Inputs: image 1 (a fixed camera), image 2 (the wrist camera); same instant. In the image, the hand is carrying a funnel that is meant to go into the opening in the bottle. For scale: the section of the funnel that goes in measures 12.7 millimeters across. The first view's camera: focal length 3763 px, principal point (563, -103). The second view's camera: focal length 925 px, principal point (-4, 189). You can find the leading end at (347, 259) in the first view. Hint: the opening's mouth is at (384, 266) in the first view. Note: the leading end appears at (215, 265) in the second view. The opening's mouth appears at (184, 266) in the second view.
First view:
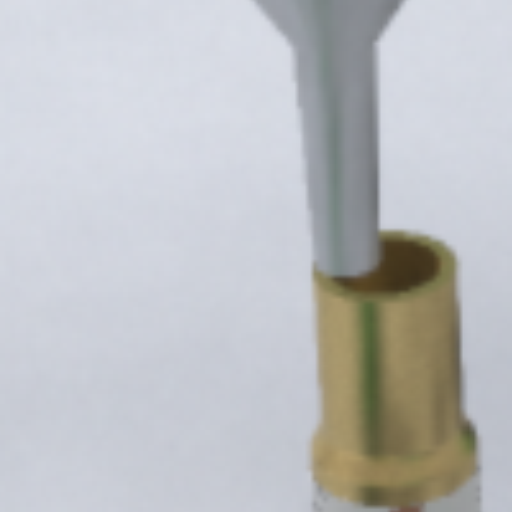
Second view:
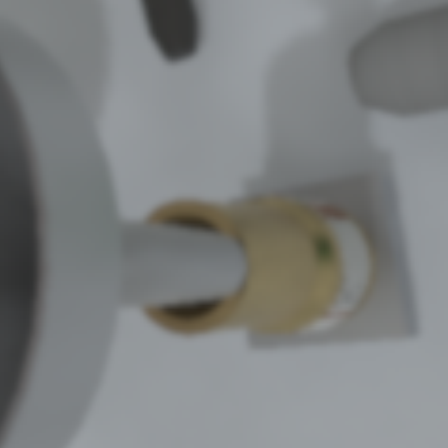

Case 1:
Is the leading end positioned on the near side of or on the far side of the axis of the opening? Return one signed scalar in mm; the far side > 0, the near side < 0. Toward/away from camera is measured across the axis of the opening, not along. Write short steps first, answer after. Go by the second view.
The second view: leading end at (215, 265), opening at (184, 266)
The first view: leading end at (347, 259), opening at (384, 266)
Let g be the gap along the axis, d the offset away from the second view's camera, and s the offset downward in the second view
s ≈ -0.1 mm
In the second view it looks -4.8 mm out along the axis: 0.49 g + 0.87 d = -4.8
In the first view it looks 1.3 mm out along the axis: 0.87 g + 0.34 d + 0.35 s = 1.3
Solving: g = 4.7 mm, d = -8.2 mm
=> -8.2

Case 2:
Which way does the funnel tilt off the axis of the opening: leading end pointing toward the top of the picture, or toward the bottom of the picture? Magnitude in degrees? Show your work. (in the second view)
Leading end at (215, 265)
50 mm back along its center line: (15, 261)
If it were straight, that would be at (9, 269)
The difference has a component of 7.6 px toward the top of the picture
At about 8.74 px/mm, that's 7.6 / 8.74 = 0.9 mm
Its tail end leans asin(0.9 / 50) = 1° that way, so its leading end points toward the bottom of the picture
=> 1° down

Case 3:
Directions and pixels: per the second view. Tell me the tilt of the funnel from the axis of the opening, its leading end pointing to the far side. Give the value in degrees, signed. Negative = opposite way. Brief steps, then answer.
If it were straight, the funnel would be seen about 28° from end-on
It's seen about 27° from end-on
Its tail end leans 28 - 27 = 1° to the near side, so its leading end points to the far side
=> 1
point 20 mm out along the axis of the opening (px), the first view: (378, 150)
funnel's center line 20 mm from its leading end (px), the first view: (340, 144)
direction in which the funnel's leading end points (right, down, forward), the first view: [0.02, 0.90, 0.43]
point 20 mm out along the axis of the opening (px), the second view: (117, 268)
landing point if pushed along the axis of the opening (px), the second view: (230, 265)
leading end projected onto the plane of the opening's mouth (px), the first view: (348, 287)
